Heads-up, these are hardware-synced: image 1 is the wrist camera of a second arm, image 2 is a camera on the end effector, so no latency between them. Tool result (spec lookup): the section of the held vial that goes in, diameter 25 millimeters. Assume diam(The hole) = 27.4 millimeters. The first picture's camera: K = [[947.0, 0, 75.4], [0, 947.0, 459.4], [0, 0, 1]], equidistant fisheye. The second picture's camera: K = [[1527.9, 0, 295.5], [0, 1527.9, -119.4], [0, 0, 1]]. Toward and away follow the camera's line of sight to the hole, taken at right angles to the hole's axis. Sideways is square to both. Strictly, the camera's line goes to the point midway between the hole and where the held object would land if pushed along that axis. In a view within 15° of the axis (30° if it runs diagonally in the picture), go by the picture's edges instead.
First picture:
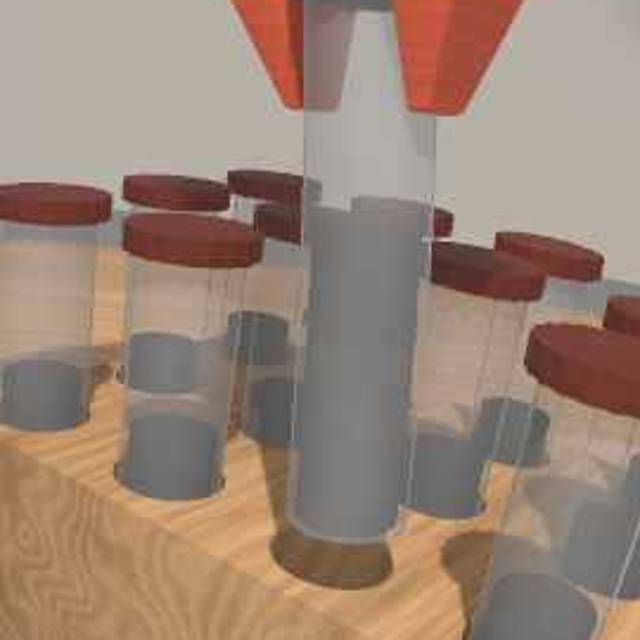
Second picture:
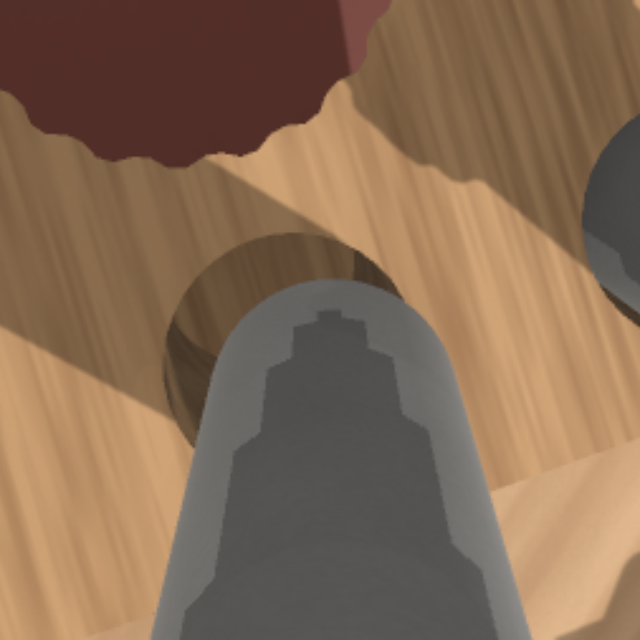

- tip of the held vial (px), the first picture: [345, 523]
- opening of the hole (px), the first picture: [331, 555]
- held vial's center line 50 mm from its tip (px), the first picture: [364, 279]
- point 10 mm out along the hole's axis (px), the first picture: [340, 514]
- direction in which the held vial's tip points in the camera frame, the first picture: [0.01, 0.94, 0.33]
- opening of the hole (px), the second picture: [291, 361]
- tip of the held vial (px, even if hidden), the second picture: [333, 401]
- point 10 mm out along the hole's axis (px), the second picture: [301, 389]
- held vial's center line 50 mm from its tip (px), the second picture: [339, 636]
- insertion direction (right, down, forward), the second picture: [-0.10, 0.03, 0.99]
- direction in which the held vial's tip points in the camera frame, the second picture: [0.02, 0.02, 1.00]
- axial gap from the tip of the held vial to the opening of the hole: 9.8 mm
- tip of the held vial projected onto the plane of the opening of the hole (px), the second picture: [321, 373]
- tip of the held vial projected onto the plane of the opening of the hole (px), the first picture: [336, 563]
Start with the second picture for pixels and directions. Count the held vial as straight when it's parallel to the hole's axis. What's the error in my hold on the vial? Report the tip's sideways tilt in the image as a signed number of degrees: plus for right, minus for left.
7°
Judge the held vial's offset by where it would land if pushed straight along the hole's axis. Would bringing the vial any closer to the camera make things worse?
No
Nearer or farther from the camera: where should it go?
nearer
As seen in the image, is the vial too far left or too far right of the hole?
Too far right
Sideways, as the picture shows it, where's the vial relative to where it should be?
Too far right
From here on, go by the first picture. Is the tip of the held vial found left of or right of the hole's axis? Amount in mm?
right, 1.3 mm
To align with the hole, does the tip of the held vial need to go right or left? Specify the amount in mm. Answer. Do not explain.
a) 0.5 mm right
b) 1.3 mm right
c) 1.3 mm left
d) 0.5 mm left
c
